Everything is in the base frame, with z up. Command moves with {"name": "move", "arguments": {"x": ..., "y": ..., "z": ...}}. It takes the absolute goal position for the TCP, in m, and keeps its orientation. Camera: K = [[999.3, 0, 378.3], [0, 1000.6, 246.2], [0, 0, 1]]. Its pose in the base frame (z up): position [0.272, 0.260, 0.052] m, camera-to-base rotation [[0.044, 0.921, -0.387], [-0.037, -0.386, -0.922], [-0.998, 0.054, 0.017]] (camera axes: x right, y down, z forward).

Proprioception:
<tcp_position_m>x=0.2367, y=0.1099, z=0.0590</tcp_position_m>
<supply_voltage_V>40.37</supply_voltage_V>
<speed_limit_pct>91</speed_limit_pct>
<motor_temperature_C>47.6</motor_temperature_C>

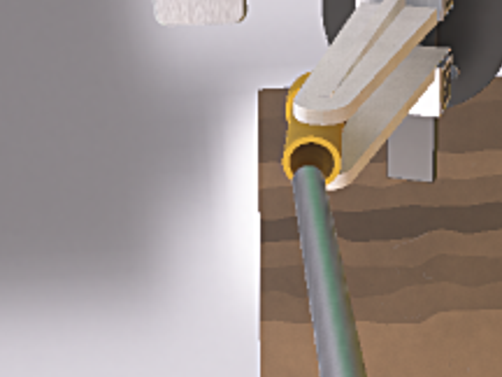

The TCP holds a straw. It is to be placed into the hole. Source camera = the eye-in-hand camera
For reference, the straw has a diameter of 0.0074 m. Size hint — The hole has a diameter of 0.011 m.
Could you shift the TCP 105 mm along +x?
{"name": "move", "arguments": {"x": 0.3417, "y": 0.1099, "z": 0.0590}}
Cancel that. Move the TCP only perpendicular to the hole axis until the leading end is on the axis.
{"name": "move", "arguments": {"x": 0.2389, "y": 0.1069, "z": 0.0593}}
